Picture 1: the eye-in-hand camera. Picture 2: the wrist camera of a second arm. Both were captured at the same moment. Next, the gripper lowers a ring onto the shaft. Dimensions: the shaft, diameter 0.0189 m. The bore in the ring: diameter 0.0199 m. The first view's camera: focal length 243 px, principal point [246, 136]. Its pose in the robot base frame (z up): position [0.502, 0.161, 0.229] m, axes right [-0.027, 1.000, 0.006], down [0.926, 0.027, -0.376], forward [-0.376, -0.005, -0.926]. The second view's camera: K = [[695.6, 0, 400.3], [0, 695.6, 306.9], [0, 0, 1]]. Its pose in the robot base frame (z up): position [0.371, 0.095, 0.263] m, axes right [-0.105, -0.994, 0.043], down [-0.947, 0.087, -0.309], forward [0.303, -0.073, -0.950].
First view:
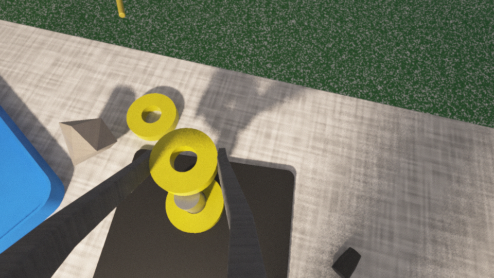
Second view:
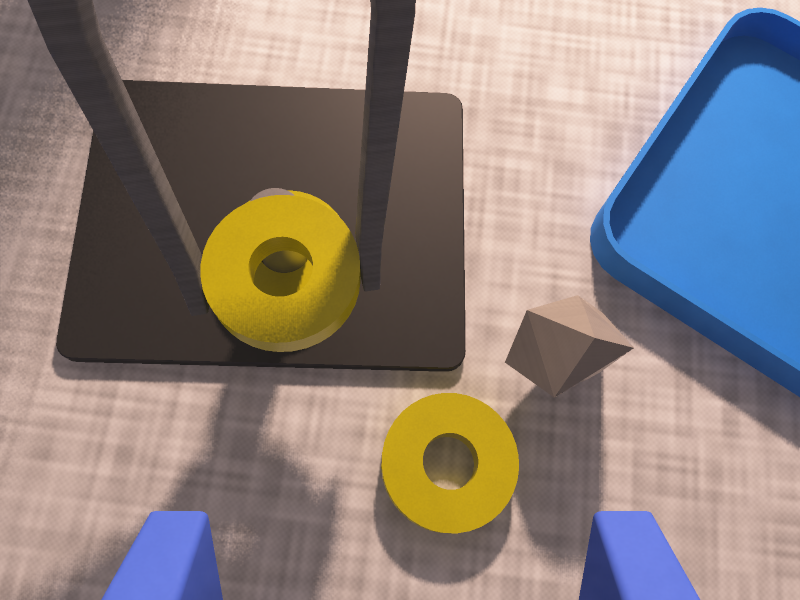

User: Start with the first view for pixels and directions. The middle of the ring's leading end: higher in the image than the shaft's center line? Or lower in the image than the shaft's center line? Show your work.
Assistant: Leading end at [186, 163], shaft at [186, 196]
Gap along the axis ≈ 1.7 mm
Pushed straight on, it lands at [187, 163]
Its miss has a component of 32.7 px toward the top of the picture
Scale that way ≈ 1.33 px/mm
Offset = 32.7 / 1.33 = 24.6 mm
So: higher
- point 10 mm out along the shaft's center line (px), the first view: [183, 194]
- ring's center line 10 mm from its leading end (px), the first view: [183, 159]
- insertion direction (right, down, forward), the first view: [-0.01, 0.38, 0.93]
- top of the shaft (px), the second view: [274, 213]
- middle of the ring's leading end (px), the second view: [284, 278]
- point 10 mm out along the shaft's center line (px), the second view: [270, 199]
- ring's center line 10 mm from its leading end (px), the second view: [281, 267]
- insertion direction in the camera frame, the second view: [-0.04, 0.31, 0.95]
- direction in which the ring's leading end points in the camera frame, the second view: [-0.04, 0.31, 0.95]
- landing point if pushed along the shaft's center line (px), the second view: [285, 280]

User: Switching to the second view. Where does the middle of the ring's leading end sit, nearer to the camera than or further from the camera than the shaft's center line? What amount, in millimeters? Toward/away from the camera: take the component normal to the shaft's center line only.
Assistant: nearer, 24.5 mm

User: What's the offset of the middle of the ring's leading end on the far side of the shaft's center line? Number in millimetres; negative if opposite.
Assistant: -24.5
